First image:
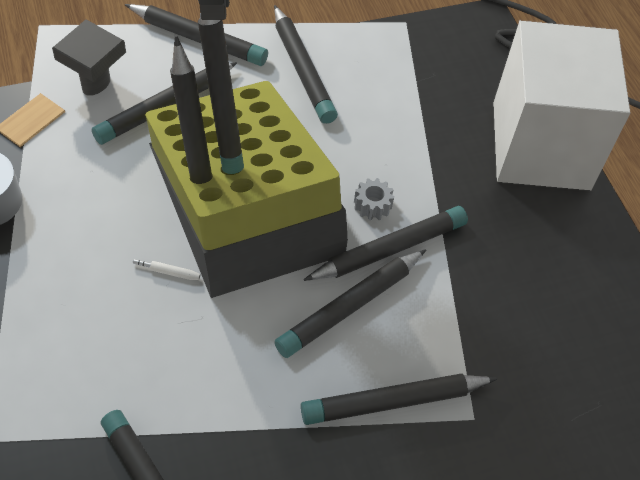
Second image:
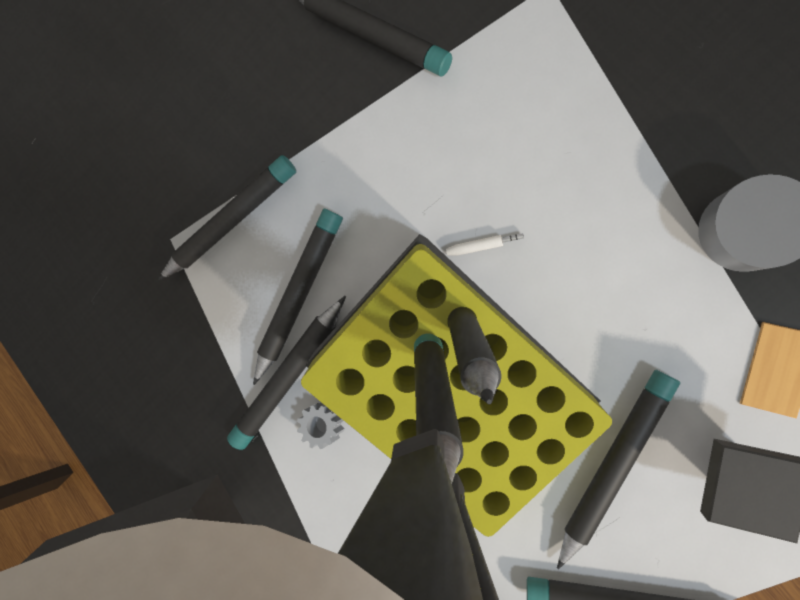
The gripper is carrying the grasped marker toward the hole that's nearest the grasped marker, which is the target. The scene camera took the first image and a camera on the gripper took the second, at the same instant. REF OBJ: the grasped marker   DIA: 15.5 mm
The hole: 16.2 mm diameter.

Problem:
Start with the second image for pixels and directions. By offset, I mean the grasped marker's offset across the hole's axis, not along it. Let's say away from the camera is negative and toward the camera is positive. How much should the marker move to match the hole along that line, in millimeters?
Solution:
-3.5 mm
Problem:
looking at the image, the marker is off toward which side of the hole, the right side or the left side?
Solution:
the left side
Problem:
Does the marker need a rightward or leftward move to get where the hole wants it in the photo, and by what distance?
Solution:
Rightward, 3.2 mm
